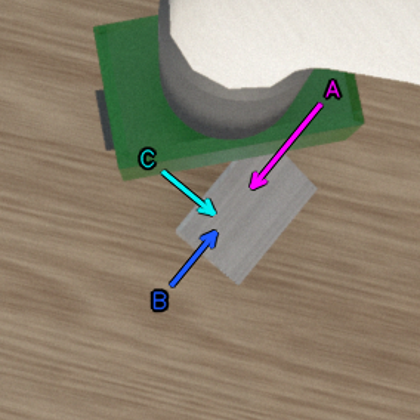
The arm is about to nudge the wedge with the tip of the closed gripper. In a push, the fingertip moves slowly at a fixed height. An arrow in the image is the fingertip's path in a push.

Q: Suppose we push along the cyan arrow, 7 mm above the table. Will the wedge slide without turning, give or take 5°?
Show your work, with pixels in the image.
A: The push goes from (163, 172) to (212, 212).
In the image, it goes mostly right.
The center of mass is at (239, 202).
The push's line passes below the center of mass.
Pushing right, below the center of mass, turns it counterclockwise.
Answer: No
